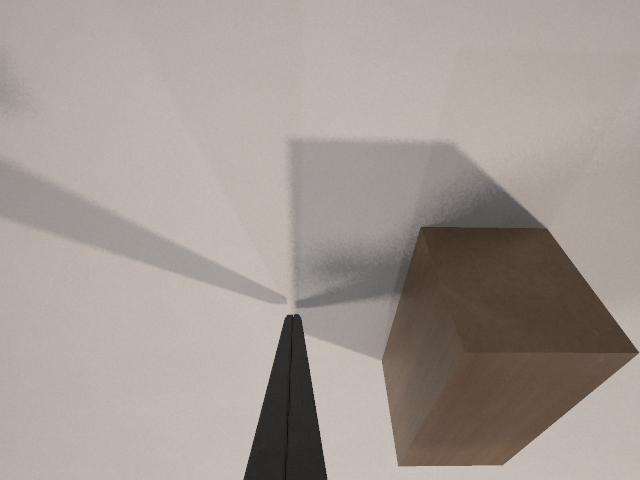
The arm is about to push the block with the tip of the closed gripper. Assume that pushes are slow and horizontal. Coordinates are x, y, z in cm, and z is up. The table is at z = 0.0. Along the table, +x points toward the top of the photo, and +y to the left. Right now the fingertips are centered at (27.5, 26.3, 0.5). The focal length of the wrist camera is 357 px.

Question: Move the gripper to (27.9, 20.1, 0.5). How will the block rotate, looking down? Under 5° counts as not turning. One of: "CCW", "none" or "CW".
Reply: CW

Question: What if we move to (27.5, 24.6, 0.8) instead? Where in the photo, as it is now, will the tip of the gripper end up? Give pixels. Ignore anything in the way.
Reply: (336, 323)
